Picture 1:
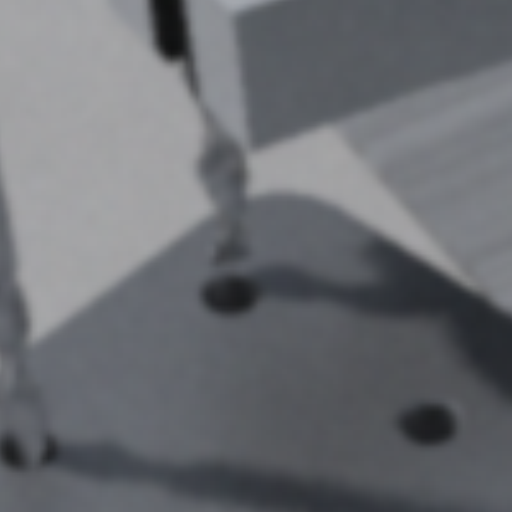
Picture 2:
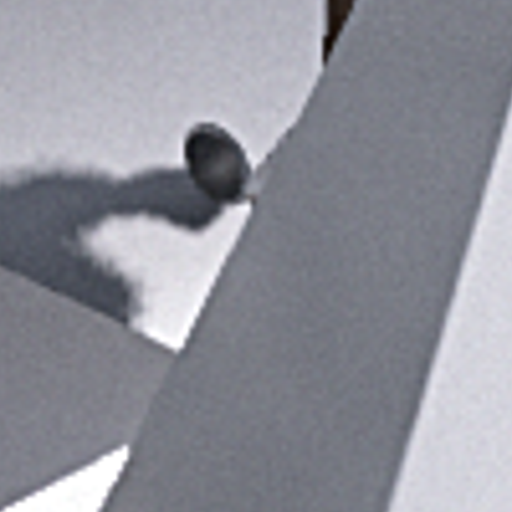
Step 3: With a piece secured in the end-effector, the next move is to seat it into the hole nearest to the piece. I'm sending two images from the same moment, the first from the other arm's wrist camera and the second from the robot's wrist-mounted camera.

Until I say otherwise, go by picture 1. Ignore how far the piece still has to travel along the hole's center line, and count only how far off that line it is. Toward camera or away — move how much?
2.4 mm toward the camera.

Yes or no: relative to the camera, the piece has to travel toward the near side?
Yes
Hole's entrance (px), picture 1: [232, 292]
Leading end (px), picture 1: [232, 254]
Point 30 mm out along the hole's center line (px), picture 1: [196, 35]
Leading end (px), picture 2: [262, 183]
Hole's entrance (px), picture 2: [218, 164]
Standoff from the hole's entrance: 2.3 mm
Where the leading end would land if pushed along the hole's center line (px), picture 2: [235, 199]
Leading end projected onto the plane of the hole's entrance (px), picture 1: [235, 273]
